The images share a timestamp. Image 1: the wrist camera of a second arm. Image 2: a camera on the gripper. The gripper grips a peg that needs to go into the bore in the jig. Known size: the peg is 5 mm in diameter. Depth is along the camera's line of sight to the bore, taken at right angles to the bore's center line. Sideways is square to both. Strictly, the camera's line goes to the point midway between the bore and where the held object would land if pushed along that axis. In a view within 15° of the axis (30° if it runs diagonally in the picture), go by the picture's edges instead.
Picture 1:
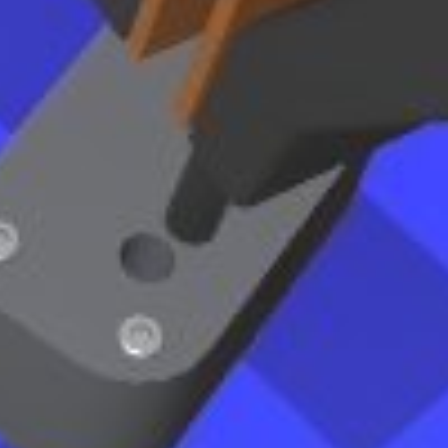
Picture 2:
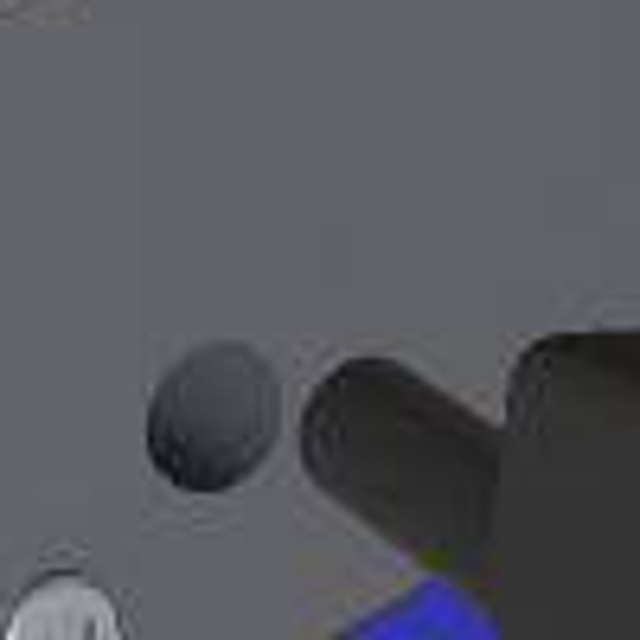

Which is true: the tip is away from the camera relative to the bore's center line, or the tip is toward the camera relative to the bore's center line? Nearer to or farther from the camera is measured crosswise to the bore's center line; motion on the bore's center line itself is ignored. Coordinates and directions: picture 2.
away
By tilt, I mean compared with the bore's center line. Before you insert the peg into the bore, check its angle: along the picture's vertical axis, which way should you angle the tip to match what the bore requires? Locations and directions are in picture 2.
Down
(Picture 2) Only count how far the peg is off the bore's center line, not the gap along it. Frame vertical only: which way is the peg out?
Toward the top
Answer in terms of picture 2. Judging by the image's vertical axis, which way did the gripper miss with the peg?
Up
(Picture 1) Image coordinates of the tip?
[191, 220]
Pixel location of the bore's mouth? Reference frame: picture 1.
[147, 258]
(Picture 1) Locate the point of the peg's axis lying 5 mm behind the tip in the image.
[202, 195]
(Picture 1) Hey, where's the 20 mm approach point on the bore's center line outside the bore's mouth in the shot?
[185, 145]
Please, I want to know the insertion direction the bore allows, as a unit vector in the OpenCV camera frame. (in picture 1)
[-0.04, 0.63, 0.78]
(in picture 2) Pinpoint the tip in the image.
[363, 428]
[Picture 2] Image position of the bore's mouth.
[214, 417]
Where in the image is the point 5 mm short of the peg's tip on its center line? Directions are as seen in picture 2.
[421, 468]
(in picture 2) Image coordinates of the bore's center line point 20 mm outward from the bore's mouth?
[459, 556]
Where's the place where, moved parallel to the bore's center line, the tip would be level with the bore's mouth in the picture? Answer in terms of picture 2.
[322, 406]
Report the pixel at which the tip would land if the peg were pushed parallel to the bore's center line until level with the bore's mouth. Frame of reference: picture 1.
[184, 239]
